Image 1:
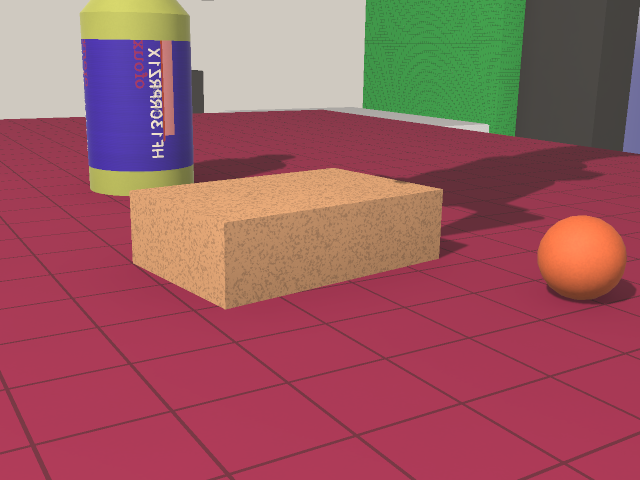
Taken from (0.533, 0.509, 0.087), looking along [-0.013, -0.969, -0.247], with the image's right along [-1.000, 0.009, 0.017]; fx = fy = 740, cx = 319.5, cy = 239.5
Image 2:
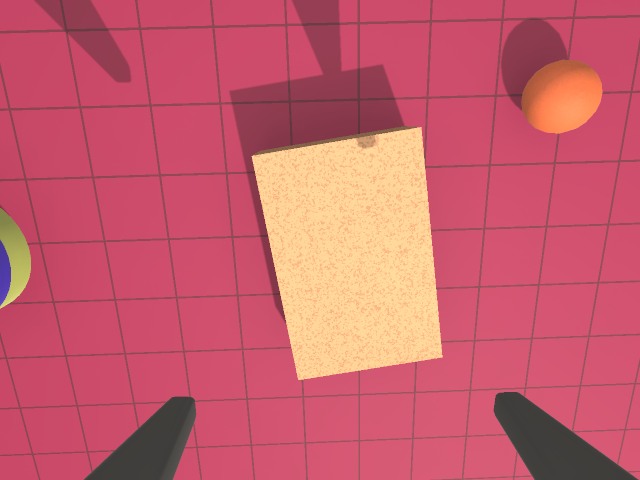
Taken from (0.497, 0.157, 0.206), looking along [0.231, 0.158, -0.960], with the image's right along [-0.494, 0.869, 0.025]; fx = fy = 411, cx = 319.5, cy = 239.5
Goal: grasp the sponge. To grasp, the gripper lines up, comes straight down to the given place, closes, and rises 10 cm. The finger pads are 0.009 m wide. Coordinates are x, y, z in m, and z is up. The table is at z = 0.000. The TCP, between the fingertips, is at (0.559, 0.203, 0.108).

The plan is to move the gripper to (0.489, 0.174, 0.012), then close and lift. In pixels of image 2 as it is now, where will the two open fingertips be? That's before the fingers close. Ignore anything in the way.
(259, 124) and (443, 125)

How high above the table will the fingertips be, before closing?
0.012 m

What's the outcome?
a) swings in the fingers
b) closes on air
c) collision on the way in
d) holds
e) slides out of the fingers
e

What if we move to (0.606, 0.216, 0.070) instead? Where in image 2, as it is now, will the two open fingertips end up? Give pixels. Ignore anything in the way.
(201, 443) and (411, 439)

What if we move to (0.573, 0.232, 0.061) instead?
(275, 384) and (479, 382)

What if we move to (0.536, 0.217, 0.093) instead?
(282, 334) and (552, 331)

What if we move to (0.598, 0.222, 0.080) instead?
(218, 456) and (441, 452)

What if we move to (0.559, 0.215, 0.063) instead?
(255, 341) and (469, 339)
